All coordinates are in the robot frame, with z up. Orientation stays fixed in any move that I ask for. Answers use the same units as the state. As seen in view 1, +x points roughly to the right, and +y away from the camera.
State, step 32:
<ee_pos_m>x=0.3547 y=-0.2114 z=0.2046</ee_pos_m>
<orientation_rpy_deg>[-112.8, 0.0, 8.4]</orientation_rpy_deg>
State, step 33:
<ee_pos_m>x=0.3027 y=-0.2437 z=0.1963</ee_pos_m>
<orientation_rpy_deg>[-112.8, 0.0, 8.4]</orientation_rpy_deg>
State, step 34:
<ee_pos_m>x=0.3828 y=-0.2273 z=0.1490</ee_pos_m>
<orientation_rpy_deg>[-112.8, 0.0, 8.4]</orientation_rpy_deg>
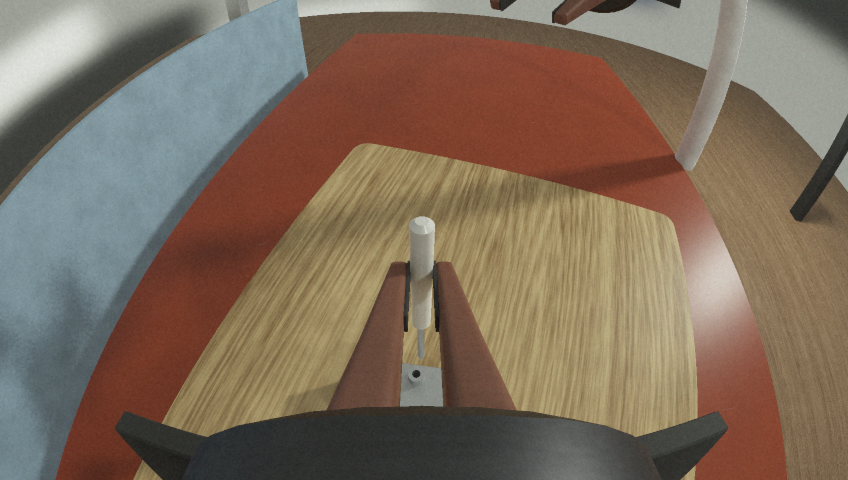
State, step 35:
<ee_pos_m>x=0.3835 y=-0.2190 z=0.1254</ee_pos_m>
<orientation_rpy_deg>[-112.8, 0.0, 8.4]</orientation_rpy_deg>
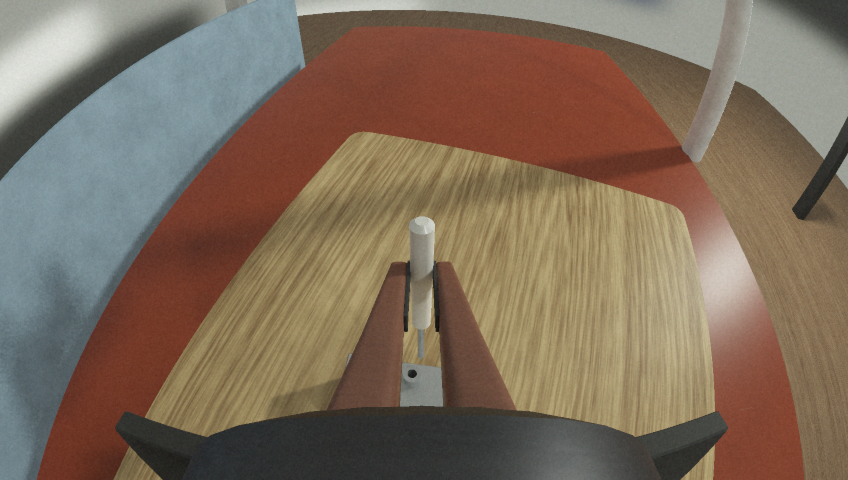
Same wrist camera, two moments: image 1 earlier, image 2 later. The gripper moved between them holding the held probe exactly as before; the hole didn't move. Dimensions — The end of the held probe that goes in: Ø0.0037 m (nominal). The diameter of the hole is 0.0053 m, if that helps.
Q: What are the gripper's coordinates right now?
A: x=0.3835 y=-0.2190 z=0.1254
